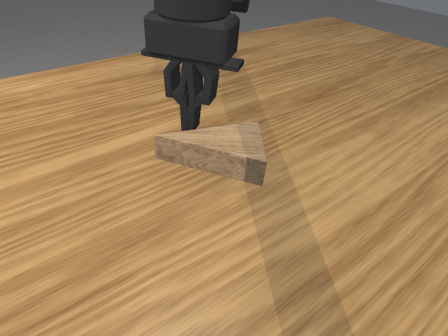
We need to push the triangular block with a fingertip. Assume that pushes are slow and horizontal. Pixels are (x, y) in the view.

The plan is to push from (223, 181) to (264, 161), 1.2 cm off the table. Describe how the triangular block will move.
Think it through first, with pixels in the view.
In the view, it goes mostly right.
The center of mass is at (225, 150).
The push's line passes below the center of mass.
Pushing right, below the center of mass, turns it counterclockwise.
Answer: It slides, and turns counterclockwise by about 35° (seen from above).
